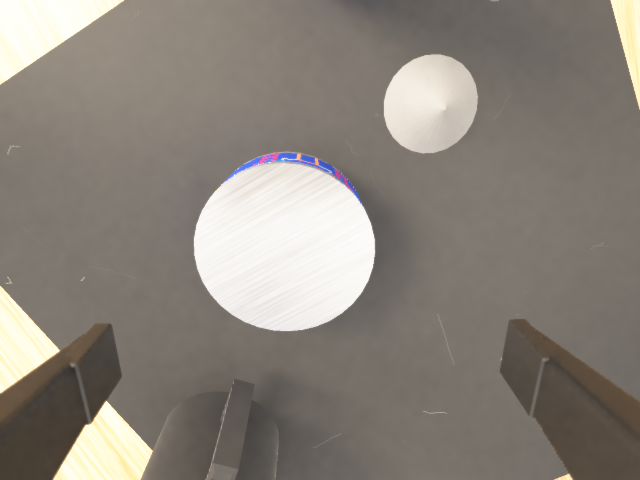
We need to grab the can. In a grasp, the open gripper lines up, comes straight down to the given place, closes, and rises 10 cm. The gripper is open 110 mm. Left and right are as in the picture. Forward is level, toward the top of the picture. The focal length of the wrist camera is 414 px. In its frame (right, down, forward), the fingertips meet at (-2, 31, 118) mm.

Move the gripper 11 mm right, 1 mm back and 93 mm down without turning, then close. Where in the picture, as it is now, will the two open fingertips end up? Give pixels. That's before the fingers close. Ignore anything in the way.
(223, 241) and (444, 239)

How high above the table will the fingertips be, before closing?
23 mm

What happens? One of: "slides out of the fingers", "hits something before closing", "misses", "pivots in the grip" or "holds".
hits something before closing
